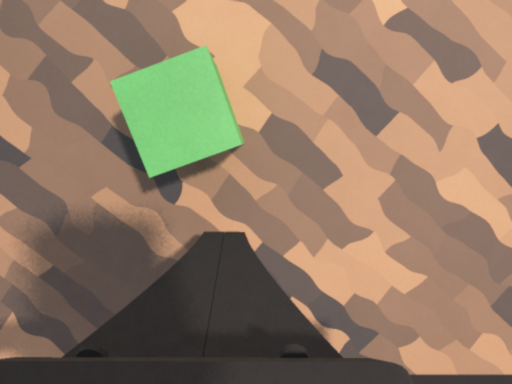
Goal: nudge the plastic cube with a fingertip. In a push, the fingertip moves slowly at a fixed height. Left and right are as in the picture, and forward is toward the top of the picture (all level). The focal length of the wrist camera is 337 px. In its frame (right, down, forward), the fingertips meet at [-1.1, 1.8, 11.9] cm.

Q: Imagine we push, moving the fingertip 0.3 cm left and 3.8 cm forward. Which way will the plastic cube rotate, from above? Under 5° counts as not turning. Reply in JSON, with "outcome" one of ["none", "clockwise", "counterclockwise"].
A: {"outcome": "counterclockwise"}

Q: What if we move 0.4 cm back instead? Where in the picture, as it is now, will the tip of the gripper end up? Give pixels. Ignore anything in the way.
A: [225, 254]

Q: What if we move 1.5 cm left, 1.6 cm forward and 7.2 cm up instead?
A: [67, 293]
